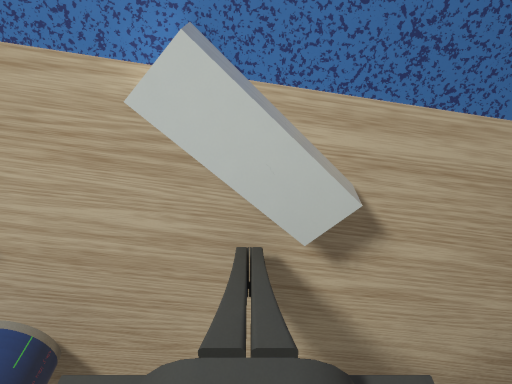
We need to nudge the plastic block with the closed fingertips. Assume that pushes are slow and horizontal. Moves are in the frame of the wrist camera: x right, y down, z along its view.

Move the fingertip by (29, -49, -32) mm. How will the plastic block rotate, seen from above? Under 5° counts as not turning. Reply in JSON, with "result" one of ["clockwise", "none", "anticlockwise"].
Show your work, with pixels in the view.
The push goes from (249, 259) to (323, 150).
In the view, it goes mostly up.
The center of mass is at (254, 148).
The push's line passes right of the center of mass.
Pushing up, right of the center of mass, turns it counterclockwise.
Answer: {"result": "anticlockwise"}
